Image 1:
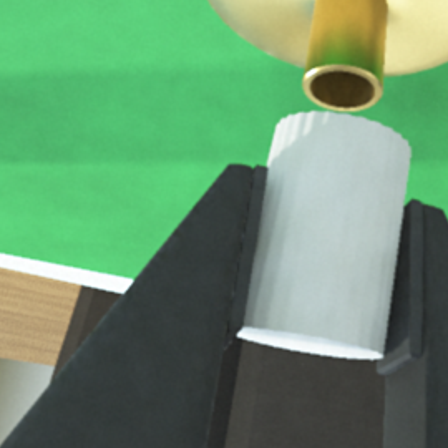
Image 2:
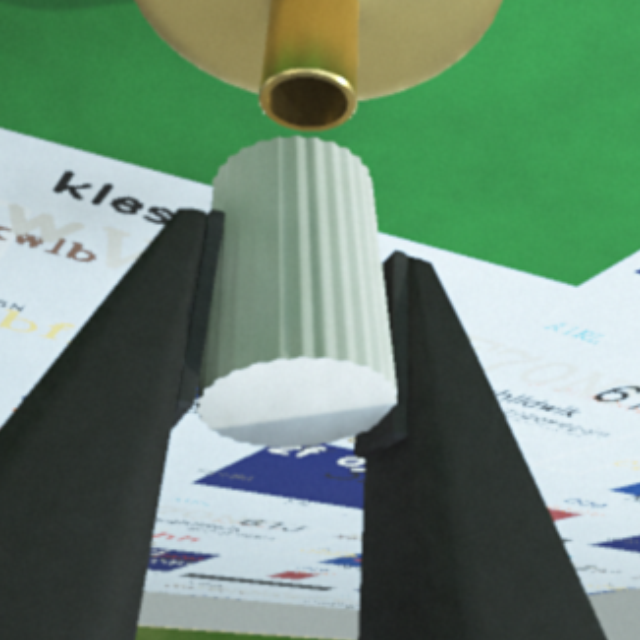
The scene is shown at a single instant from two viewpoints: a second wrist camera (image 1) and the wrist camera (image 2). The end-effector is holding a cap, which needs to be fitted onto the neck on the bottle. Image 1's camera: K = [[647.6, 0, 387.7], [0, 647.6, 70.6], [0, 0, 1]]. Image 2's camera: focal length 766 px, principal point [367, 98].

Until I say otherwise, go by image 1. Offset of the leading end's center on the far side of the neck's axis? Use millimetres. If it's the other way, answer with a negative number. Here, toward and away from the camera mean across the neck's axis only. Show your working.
Image 1: leading end at [343, 142], neck at [342, 90]
Image 2: leading end at [292, 190], neck at [307, 103]
Let g be the gap along the axis, d the offset away from image 1's camera, and s the offset to the right in image 1
s ≈ 0.9 mm
In image 1 it looks 6.6 mm out along the axis: 0.83 g + 0.56 d = 6.6
In image 2 it looks 9.7 mm out along the axis: 0.78 g - 0.62 d - 0.01 s = 9.7
Solving: g = 10.0 mm, d = -3.1 mm
Answer: -3.1
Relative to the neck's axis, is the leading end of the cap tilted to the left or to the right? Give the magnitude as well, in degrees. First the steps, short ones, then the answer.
Leading end at [343, 142]
20 mm back along its center line: [312, 303]
If it were straight, that would be at [327, 300]
The difference has a component of 14.7 px to the left
At about 8.96 px/mm, that's 14.7 / 8.96 = 1.6 mm
Its rear end leans asin(1.6 / 20) = 5° that way, so its leading end points to the right
Answer: 5 degrees right
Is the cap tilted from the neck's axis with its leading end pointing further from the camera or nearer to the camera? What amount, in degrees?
7 degrees nearer
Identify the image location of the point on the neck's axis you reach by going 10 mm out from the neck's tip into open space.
[335, 152]
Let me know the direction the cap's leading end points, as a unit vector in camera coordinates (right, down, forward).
[0.14, -0.86, 0.48]
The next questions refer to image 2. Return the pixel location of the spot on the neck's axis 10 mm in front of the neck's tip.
[302, 175]
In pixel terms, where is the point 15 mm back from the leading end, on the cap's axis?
[295, 311]
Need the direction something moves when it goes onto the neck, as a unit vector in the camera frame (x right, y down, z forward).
[0.01, -0.78, 0.63]
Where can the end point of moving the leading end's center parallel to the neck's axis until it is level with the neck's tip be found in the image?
[298, 118]
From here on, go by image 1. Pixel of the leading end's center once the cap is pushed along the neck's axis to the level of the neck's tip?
[350, 78]
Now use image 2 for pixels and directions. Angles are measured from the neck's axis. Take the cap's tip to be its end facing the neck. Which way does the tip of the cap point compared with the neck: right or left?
Left
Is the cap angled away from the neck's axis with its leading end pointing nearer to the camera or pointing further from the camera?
further
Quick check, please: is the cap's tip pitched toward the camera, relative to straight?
No
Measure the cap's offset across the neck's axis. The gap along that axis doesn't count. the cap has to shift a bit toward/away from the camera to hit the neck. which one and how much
toward, 3.1 mm
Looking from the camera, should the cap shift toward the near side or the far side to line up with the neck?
Near side
